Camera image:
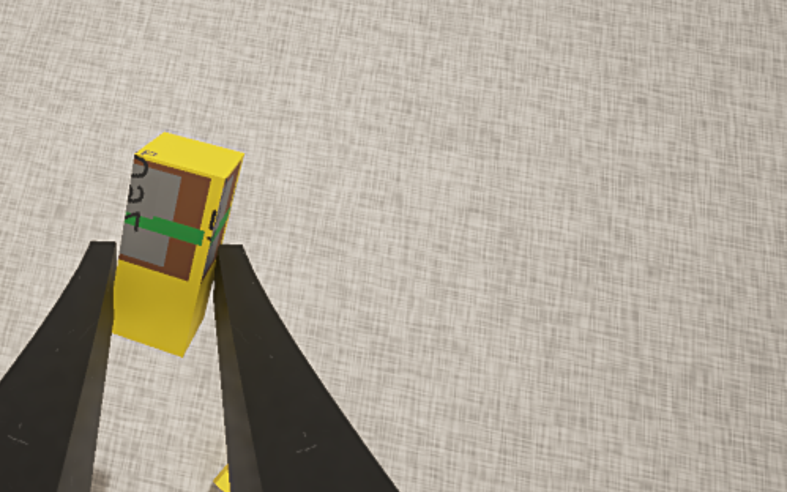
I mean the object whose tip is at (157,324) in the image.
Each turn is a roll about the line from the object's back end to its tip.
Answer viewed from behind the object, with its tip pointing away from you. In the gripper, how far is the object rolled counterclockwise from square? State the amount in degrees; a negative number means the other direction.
-18

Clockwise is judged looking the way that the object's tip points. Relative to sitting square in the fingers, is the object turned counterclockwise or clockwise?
clockwise

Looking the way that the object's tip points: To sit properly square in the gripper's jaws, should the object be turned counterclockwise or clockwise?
counterclockwise

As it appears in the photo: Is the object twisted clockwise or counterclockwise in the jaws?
clockwise
